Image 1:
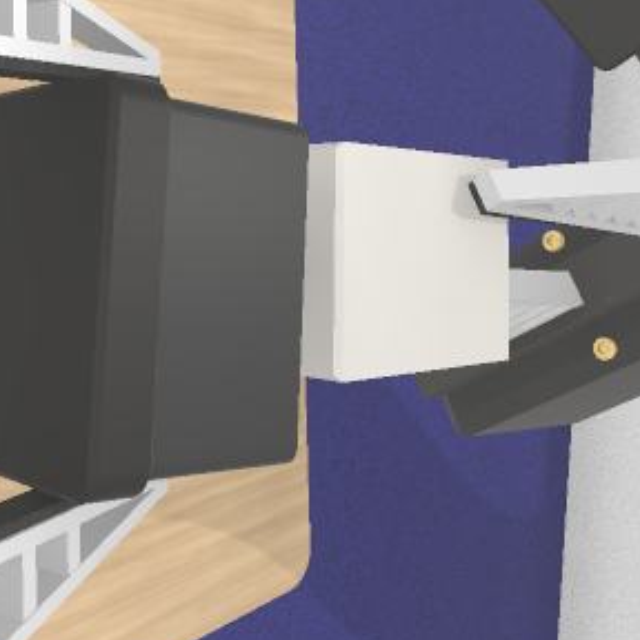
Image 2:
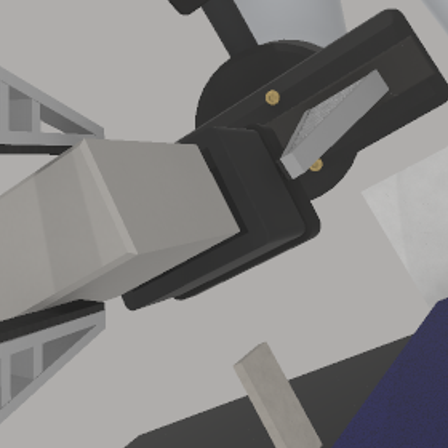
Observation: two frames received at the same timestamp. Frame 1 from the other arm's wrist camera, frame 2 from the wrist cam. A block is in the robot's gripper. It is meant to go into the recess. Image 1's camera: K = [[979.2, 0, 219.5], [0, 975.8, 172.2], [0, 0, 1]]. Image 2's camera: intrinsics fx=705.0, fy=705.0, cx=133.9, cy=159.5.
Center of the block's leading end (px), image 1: (286, 259)
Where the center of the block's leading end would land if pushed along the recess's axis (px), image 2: (185, 218)
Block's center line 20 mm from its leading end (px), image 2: (109, 230)
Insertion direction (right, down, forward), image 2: [0.54, 0.00, 0.84]
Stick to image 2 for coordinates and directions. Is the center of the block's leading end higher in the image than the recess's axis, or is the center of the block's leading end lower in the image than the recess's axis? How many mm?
0 mm
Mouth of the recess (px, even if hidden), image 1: (226, 286)
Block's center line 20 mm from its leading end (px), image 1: (373, 258)
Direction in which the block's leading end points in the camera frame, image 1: [-0.74, -0.06, -0.67]
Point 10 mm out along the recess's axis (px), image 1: (278, 288)
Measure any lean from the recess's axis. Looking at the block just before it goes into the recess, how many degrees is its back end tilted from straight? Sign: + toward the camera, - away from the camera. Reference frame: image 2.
+3°
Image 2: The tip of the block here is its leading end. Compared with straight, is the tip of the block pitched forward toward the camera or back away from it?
The tip is pitched back away from the camera.
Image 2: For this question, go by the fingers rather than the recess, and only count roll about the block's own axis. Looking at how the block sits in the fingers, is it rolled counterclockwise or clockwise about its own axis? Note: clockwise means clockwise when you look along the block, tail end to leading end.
Counterclockwise
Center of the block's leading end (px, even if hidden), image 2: (157, 222)
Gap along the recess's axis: 12 mm
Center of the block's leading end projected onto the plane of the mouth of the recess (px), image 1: (222, 254)
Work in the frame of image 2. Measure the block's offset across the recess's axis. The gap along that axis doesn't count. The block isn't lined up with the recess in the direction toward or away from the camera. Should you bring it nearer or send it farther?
Farther
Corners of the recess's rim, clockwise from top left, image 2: (99, 213), (207, 147), (248, 232), (133, 292)
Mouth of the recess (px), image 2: (169, 222)
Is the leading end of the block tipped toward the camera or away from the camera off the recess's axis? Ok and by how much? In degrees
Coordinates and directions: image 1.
1° toward
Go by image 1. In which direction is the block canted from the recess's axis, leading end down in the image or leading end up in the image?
Down
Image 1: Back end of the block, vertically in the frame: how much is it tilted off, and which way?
3°, up
